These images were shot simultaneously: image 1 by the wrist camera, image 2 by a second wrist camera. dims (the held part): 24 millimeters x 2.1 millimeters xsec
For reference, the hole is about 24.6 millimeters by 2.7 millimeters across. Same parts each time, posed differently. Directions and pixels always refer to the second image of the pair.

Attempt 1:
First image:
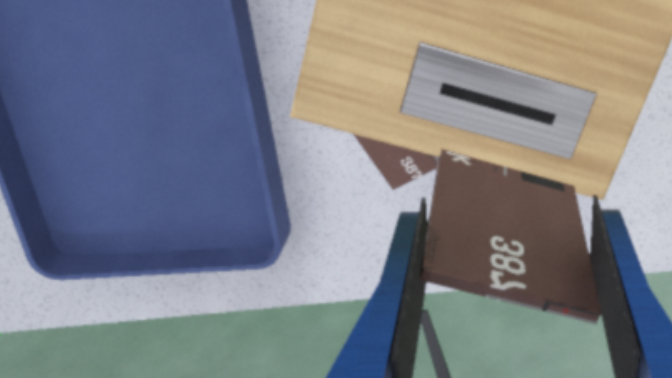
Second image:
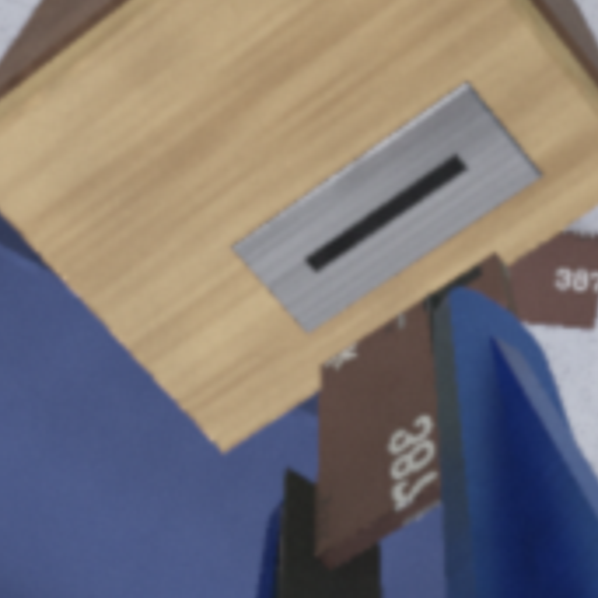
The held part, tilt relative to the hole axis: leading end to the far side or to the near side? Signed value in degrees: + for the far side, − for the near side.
0

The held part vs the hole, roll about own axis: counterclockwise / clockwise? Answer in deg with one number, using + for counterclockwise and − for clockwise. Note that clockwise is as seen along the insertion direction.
-1

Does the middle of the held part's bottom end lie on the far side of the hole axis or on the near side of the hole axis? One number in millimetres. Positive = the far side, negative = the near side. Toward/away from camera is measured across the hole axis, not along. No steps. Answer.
0.0
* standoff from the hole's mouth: 25.2 mm

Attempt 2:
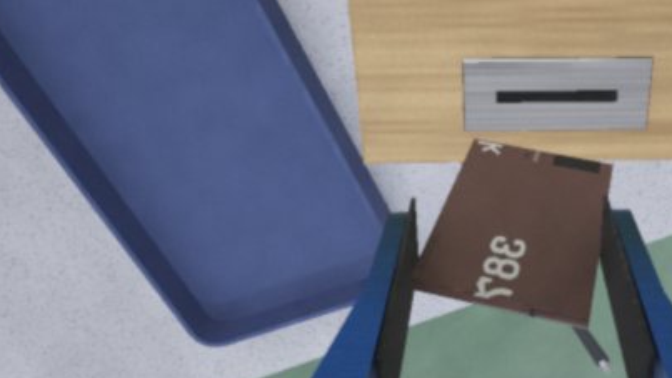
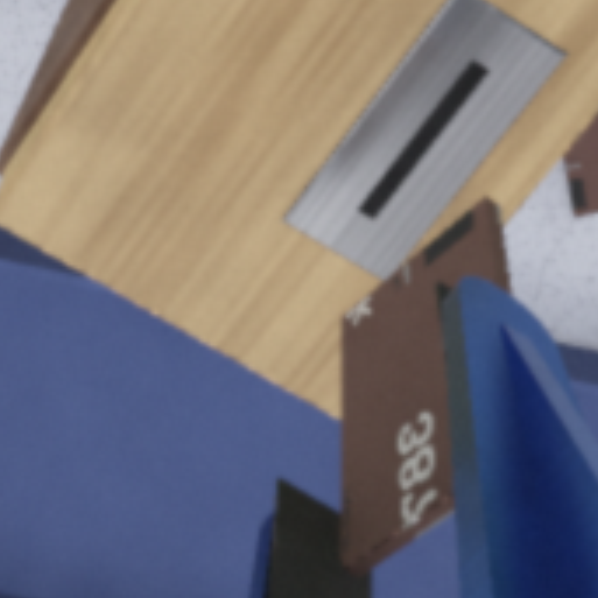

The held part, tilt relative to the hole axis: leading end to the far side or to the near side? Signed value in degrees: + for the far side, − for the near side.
-15

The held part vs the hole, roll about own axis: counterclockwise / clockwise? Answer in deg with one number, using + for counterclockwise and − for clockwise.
-4

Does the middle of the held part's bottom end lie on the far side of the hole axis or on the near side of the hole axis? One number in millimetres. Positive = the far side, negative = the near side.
3.2
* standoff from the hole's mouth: 22.9 mm

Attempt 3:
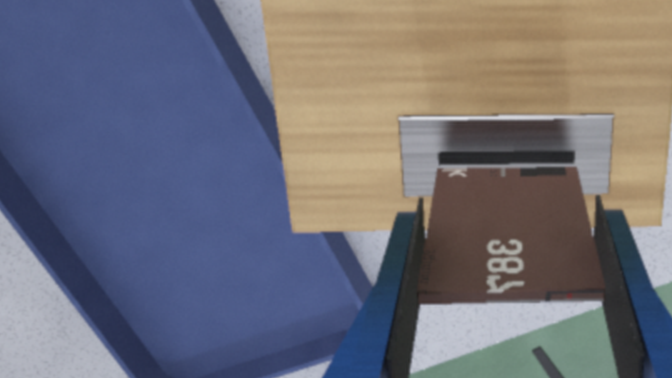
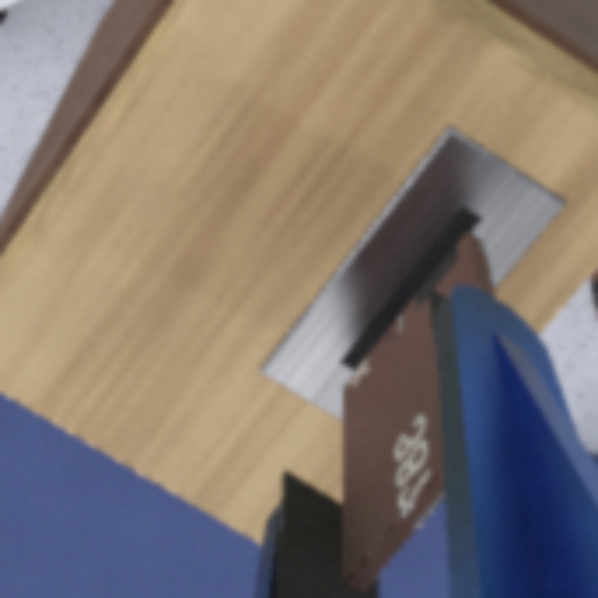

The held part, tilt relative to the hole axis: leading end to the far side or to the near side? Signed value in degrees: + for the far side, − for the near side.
0

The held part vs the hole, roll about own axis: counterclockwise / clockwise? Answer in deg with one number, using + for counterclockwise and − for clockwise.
0

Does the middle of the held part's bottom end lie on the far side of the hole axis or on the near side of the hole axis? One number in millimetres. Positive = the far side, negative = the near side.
0.0
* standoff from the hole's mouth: 5.1 mm

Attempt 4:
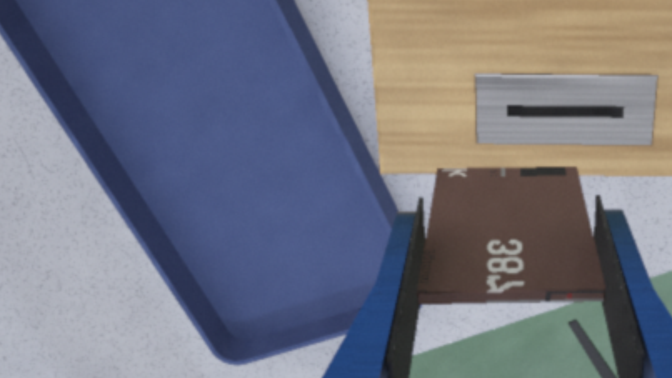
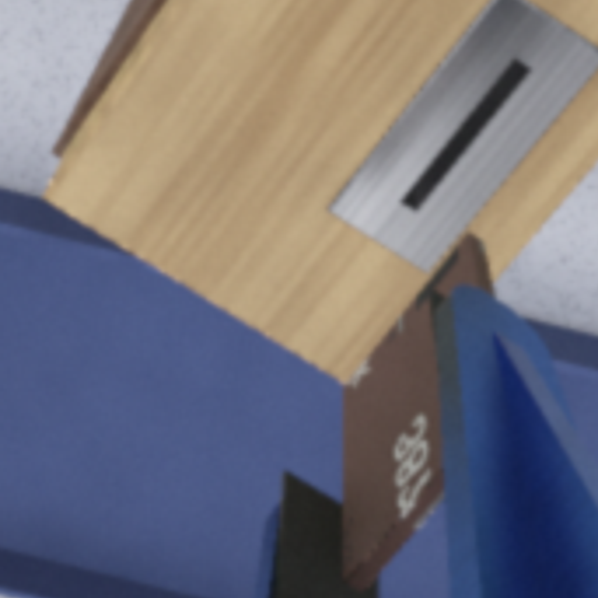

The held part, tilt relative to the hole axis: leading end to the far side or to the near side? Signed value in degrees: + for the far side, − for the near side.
2

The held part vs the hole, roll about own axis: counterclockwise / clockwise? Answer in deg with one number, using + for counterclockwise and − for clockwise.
0

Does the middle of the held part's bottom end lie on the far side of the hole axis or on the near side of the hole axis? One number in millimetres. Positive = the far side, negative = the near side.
8.6
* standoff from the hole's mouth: 27.0 mm
